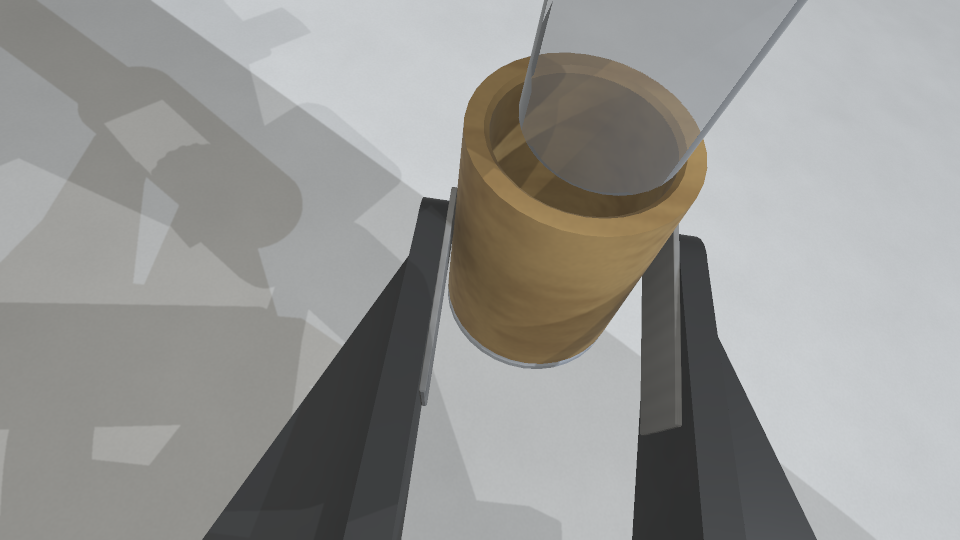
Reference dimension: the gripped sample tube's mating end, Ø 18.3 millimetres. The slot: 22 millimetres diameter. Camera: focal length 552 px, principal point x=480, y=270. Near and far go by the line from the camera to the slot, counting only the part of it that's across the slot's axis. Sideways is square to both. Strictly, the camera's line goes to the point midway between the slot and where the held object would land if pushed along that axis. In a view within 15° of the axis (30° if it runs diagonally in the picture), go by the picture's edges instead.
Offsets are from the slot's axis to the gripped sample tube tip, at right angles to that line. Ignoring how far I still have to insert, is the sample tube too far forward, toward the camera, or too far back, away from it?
It's too far forward.
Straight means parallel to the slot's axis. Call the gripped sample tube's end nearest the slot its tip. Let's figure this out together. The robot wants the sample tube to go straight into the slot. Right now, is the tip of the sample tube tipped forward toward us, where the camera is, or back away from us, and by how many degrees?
Back away from us, 6 degrees.
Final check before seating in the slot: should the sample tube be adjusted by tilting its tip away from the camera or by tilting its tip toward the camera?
It should be adjusted by tilting its tip 6° toward the camera.
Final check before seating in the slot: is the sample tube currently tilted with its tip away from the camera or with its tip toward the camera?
It is tilted with its tip 6° away from the camera.
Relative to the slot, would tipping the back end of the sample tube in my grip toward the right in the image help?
No
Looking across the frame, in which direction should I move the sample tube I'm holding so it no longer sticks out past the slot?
To the left.
